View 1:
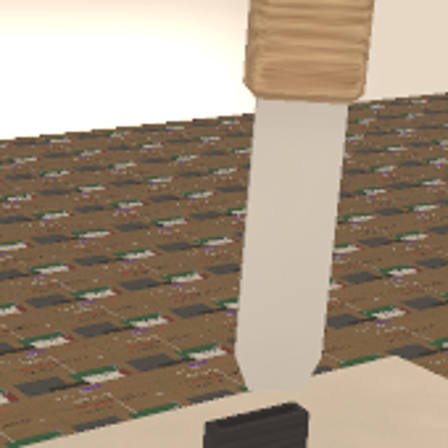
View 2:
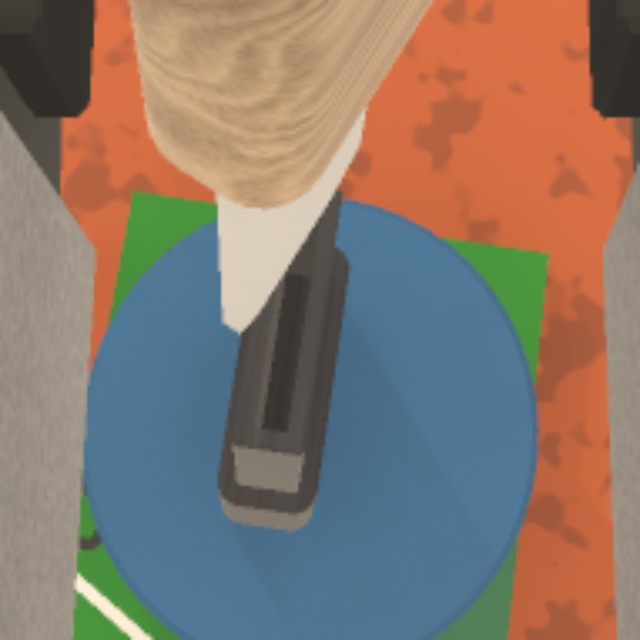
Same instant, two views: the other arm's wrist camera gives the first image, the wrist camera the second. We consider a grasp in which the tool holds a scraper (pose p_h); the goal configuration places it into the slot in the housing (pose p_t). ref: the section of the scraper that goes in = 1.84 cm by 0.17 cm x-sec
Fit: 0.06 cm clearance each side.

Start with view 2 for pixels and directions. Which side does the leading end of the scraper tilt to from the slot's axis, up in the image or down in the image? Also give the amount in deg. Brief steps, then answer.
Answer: Leading end at (291, 252)
50 mm back along its center line: (304, 89)
If it were straight, that would be at (299, 116)
The difference has a component of 27.8 px up in the image
At about 14.95 px/mm, that's 27.8 / 14.95 = 1.9 mm
Its back end leans asin(1.9 / 50) = 2° that way, so its leading end points down in the image
Answer: down, 2°
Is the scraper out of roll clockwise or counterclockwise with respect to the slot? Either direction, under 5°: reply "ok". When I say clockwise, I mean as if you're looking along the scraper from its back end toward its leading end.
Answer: clockwise
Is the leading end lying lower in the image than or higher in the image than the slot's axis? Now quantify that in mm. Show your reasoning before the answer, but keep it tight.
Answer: Leading end at (291, 252), slot at (288, 313)
Gap along the axis ≈ 5.1 mm
Pushed straight in, it lands at (290, 263)
Its miss has a component of 50.8 px up in the image
Scale that way ≈ 11.65 px/mm
Offset = 50.8 / 11.65 = 4.4 mm
Answer: higher, 4.4 mm
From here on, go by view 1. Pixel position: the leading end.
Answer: (274, 389)
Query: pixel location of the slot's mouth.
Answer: (257, 416)
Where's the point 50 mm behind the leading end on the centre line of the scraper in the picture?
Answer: (296, 163)
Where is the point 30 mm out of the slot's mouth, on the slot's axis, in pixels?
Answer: (265, 285)
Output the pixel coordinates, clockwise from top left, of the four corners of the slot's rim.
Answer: (214, 423), (292, 404), (299, 409), (221, 428)
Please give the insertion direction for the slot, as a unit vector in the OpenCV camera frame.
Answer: [-0.07, 0.93, 0.36]
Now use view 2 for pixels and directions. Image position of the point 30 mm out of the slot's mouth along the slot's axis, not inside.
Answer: (293, 252)
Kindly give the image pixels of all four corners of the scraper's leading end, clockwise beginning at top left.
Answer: (322, 193), (331, 198), (258, 313), (249, 308)
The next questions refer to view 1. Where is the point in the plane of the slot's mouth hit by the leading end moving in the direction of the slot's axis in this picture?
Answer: (273, 411)
